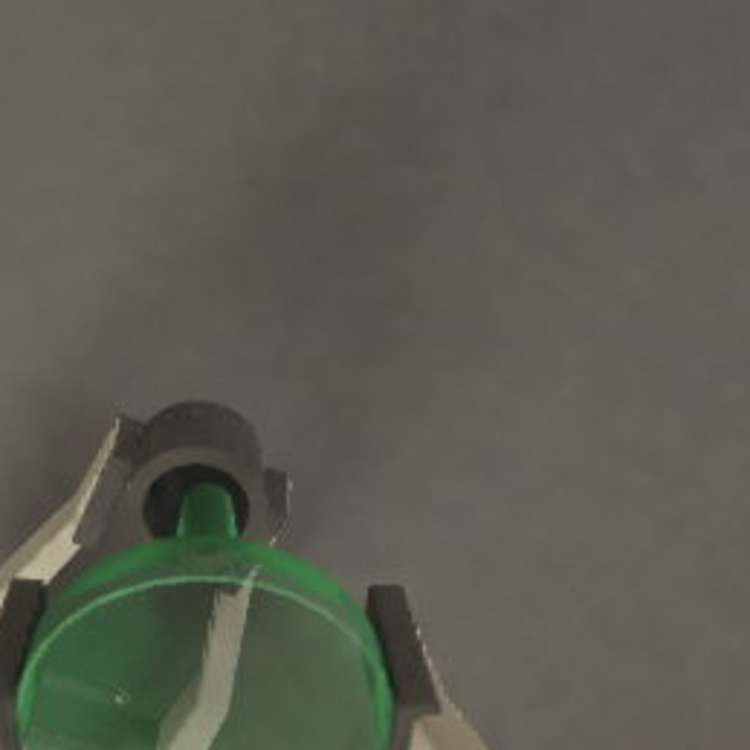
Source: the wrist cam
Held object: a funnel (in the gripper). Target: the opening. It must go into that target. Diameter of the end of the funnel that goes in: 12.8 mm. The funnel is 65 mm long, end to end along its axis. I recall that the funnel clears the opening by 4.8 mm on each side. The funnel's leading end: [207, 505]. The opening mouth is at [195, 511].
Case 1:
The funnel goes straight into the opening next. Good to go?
Yes. It's lined up and straight, so guide it straight in.
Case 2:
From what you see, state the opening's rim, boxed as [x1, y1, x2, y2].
[142, 463, 249, 556]
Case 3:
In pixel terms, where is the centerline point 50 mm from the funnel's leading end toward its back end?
[205, 661]
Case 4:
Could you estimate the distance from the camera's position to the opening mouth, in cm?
18.8 cm
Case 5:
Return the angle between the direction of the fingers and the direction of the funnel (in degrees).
0.0 degrees
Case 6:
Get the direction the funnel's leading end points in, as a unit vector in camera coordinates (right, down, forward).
[0.02, -0.48, 0.88]
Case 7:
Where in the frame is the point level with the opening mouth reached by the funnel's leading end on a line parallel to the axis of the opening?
[207, 504]
